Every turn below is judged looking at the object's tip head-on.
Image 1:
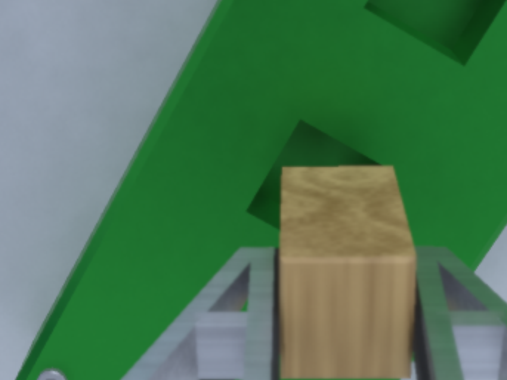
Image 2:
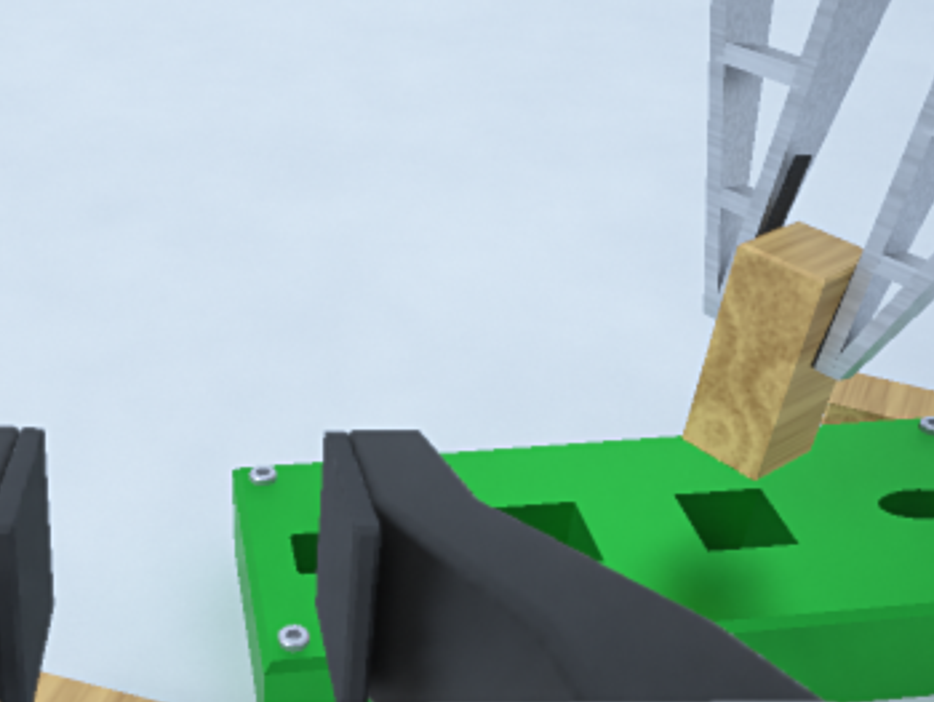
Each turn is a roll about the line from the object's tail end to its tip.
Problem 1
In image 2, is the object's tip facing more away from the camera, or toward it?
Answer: away
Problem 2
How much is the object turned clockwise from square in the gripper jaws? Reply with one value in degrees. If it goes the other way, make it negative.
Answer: 0.0
